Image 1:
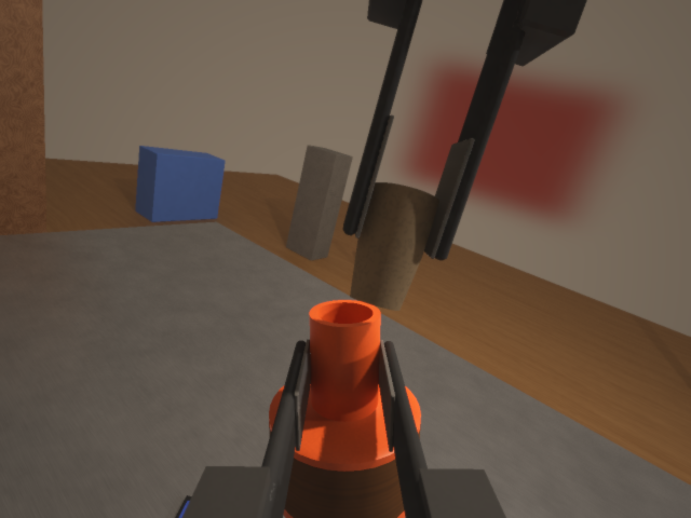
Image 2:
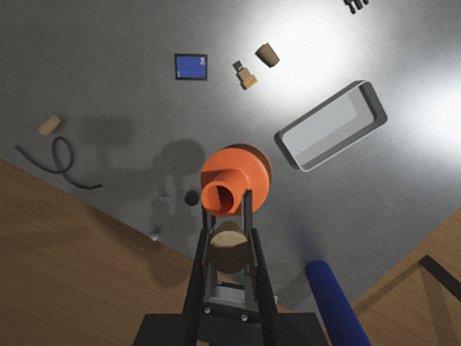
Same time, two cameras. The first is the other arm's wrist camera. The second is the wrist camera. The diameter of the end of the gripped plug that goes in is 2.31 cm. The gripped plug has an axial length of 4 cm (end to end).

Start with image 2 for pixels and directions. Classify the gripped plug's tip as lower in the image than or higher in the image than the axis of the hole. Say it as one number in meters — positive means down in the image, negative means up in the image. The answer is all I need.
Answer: 0.0204

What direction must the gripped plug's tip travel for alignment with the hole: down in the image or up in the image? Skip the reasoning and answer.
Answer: up

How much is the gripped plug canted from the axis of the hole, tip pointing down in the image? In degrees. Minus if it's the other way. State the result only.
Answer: 13

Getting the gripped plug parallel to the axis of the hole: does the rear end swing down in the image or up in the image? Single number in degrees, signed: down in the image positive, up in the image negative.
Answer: 13

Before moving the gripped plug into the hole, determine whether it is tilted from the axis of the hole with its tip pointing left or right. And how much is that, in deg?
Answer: left, 15 degrees

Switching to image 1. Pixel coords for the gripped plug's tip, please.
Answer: (374, 303)

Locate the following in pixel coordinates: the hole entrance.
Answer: (344, 312)

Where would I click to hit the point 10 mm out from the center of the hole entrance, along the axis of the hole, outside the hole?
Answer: (345, 289)

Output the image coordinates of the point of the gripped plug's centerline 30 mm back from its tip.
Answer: (397, 220)

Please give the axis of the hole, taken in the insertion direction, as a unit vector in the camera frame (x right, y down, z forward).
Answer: [0.00, 0.97, 0.23]

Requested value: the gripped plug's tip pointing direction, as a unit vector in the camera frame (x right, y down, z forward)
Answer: [-0.26, 0.96, 0.00]

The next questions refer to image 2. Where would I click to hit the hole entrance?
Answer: (219, 199)

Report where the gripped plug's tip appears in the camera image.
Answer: (229, 233)

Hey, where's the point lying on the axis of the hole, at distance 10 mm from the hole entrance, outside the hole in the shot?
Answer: (215, 204)

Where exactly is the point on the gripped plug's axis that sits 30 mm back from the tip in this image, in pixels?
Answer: (229, 246)

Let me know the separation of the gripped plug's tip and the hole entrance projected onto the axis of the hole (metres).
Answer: 0.0119 m

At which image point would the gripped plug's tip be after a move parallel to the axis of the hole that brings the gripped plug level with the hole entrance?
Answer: (233, 225)

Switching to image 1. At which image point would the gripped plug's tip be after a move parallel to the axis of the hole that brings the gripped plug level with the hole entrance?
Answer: (373, 334)
